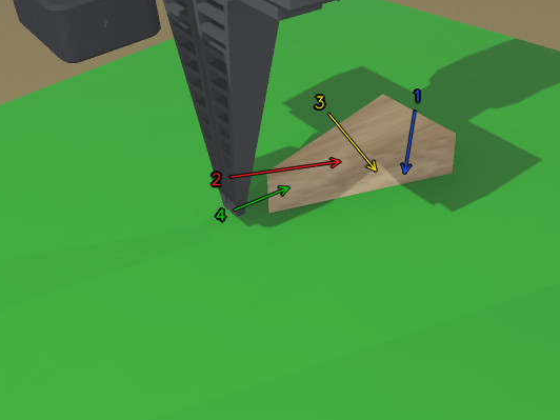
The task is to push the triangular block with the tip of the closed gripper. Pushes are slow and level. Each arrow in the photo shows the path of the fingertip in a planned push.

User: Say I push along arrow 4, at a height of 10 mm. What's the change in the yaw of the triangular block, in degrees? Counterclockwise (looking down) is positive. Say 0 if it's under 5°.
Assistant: 0

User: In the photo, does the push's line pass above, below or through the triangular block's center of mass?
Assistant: Through it

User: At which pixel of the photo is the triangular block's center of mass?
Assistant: (370, 151)

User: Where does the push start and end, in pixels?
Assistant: From (234, 210) to (288, 187)
